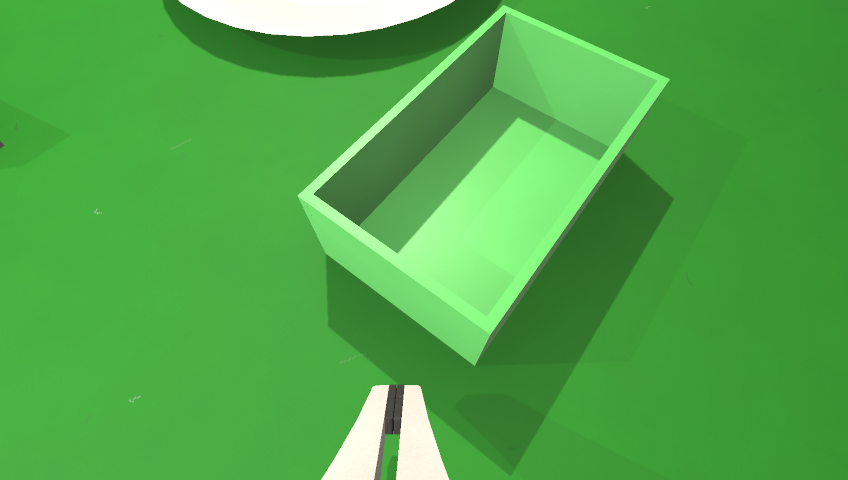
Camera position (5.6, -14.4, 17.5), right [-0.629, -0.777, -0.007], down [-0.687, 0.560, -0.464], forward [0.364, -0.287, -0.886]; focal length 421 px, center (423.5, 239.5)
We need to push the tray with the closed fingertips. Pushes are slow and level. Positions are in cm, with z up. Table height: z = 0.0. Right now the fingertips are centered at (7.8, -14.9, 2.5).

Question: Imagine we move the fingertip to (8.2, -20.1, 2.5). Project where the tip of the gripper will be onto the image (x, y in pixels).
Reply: (499, 292)

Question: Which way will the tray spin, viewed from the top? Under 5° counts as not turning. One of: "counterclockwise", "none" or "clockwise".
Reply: counterclockwise

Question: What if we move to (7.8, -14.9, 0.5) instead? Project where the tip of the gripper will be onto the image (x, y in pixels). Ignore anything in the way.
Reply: (400, 398)

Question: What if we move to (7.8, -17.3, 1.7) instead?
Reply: (450, 351)
